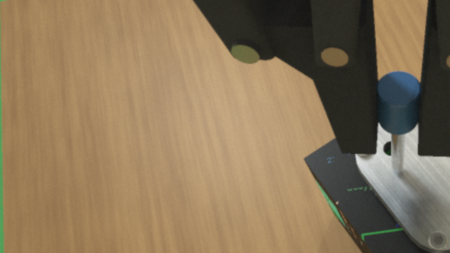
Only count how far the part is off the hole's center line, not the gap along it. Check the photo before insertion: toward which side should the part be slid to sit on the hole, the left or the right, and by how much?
The left, 2.0 mm

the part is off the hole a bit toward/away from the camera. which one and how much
toward, 7.8 mm

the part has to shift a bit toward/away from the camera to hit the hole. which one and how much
away, 7.8 mm

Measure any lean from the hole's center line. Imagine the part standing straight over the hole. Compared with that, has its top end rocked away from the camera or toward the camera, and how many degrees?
Away from the camera, 2 degrees.
